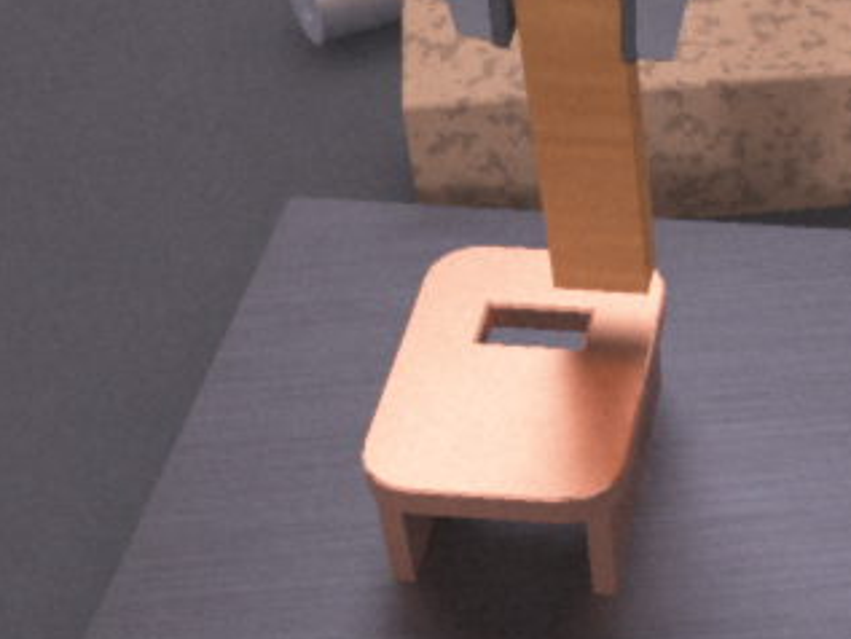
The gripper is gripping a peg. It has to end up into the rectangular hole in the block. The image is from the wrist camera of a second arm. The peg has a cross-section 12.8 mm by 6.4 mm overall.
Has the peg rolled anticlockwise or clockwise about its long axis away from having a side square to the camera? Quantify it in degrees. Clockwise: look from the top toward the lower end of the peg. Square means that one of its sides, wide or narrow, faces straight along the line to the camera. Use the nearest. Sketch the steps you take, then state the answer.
Across its lower end, its midline runs from [558, 273] to [652, 279]
Square to the camera, that would run from [557, 281] to [652, 271]
So it's rolled about 15° clockwise
Answer: 15 deg clockwise

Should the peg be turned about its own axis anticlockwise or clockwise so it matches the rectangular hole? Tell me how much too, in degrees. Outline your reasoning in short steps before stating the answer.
Across its lower end, its midline runs from [558, 273] to [652, 279]
Matched to the rectangular hole, that would run from [558, 273] to [652, 278]
So it's rolled about 2° clockwise
Answer: 2 deg anticlockwise

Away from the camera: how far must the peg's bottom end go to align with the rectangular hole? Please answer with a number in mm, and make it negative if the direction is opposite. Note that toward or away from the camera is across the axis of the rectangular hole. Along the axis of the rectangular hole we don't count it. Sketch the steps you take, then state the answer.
Lower end at [605, 276], rectangular hole at [534, 325]
Gap along the axis ≈ 6.4 mm
Pushed straight in, it lands at [608, 312]
Its miss has a component of 5.8 px further from the camera
Scale that way ≈ 4.8 px/mm
Offset = 5.8 / 4.8 = 1.2 mm
Answer: -1.2

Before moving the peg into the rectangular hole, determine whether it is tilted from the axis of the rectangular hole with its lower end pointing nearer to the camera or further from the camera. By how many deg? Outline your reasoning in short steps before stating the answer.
If it were straight, the peg would be seen about 50° from end-on
It's seen about 50° from end-on
Its top leans 50 - 50 = 0°
Answer: 0 deg
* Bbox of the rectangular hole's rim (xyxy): [476, 303, 591, 348]
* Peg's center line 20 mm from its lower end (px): [591, 157]
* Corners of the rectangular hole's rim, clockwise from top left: [488, 303], [591, 310], [581, 348], [476, 341]
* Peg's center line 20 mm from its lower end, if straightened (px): [595, 156]
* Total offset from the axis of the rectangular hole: 10.2 mm
